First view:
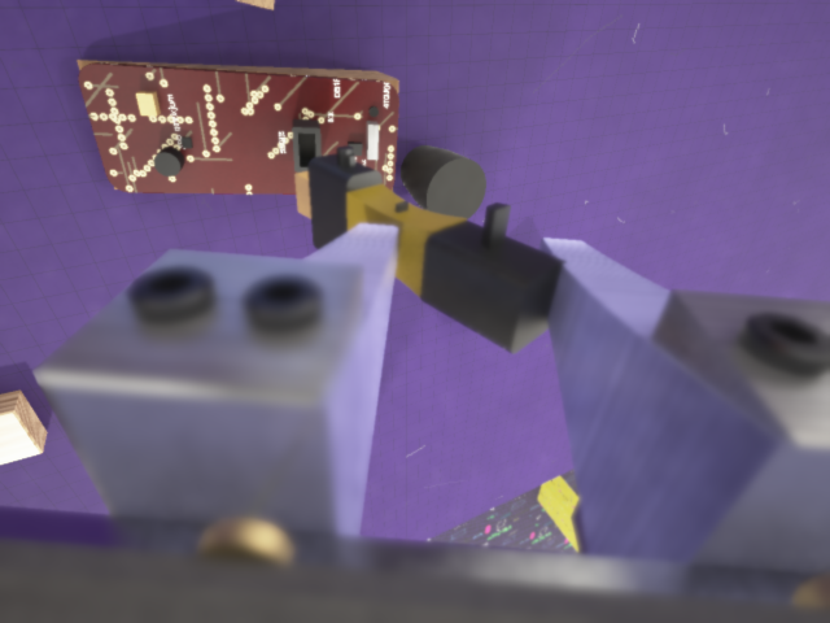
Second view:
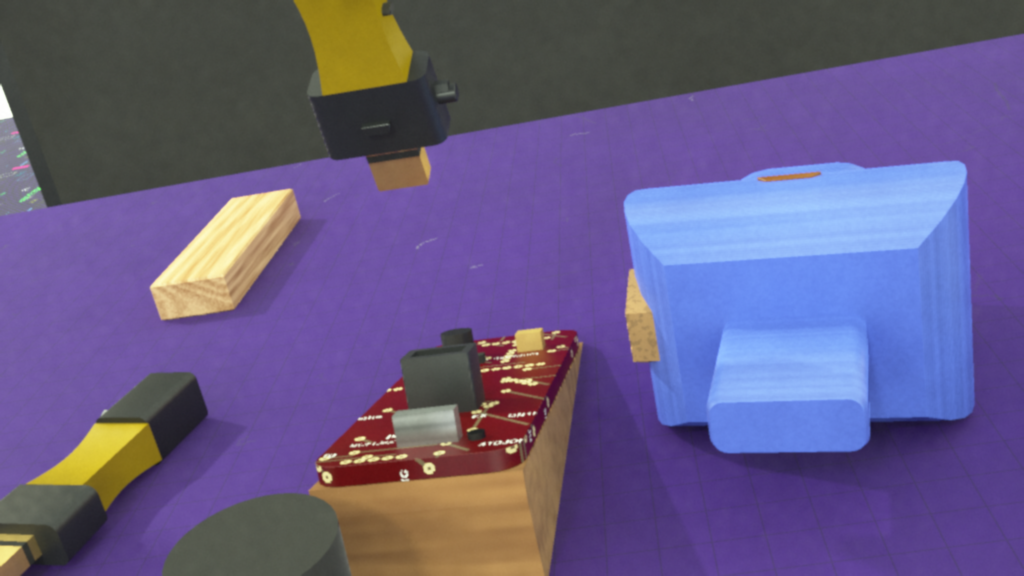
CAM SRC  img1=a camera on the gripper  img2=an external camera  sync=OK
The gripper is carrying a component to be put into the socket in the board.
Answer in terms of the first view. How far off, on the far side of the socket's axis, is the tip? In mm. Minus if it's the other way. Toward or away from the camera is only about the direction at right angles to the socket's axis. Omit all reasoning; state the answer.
1
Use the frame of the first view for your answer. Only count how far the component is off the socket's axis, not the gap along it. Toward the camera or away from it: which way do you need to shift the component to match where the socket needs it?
Toward
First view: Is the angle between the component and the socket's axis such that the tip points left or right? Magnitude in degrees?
Left, 33.2°
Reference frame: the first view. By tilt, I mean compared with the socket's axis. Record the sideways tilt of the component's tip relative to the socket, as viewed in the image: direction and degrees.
Left, 33.2°
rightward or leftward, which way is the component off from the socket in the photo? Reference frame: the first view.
leftward
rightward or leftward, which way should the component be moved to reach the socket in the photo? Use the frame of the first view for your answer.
rightward
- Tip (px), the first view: [303, 191]
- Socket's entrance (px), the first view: [307, 150]
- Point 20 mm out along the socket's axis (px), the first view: [308, 172]
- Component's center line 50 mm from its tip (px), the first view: [467, 272]
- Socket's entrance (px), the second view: [438, 351]
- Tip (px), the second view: [405, 180]
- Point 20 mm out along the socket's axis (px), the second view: [419, 242]
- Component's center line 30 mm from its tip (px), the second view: [354, 32]
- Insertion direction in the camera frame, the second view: [0.15, 0.98, 0.15]
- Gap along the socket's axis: 31 mm
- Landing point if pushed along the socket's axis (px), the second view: [434, 350]
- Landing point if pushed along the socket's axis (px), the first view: [303, 154]
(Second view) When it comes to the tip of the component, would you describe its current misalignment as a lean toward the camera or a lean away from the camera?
Away
